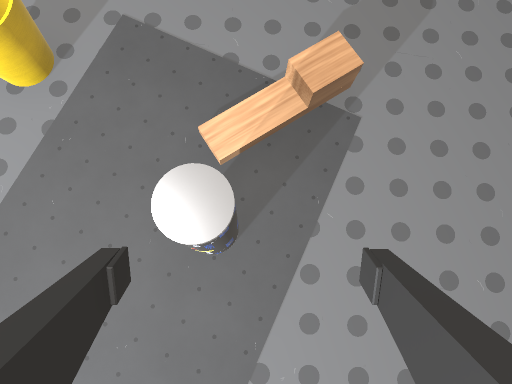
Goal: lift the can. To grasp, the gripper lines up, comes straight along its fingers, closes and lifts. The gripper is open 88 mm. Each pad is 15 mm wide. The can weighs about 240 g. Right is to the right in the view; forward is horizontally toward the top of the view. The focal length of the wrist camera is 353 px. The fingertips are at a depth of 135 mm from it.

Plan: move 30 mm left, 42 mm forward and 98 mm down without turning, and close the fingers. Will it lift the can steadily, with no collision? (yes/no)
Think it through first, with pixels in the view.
Open fingertips: (136, 203) and (267, 204)
Their height above the table: 121 mm
Way in: clear.
The fingers overlap it by 19 mm from their tips.
Width at the pads: 52 mm
Once gripped, the pads press on it head-on.
Weight: about 240 g
Center of mass: (204, 218)
The pads can hold that.
Answer: yes

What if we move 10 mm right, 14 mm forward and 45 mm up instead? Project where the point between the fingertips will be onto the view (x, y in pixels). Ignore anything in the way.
(285, 205)

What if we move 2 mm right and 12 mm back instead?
(251, 297)

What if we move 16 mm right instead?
(288, 264)

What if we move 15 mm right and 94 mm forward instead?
(281, 46)

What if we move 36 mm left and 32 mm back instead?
(146, 355)

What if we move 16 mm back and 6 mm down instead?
(245, 305)

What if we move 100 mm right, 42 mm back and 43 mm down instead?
(453, 354)

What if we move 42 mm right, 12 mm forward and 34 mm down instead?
(332, 240)
